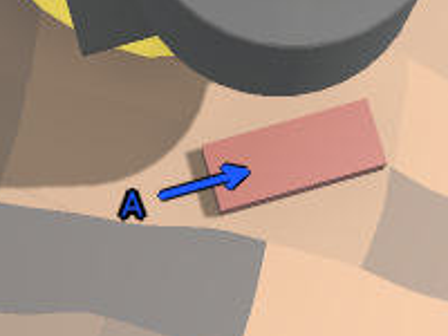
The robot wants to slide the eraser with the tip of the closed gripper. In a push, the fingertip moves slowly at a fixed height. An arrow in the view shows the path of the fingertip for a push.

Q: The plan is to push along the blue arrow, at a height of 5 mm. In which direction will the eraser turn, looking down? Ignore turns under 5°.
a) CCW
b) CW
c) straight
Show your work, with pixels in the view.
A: The push goes from (162, 195) to (244, 172).
In the view, it goes mostly right.
The center of mass is at (292, 157).
The push's line passes through the center of mass.
Pushing right, through the center of mass, slides it with almost no turn.
Answer: c
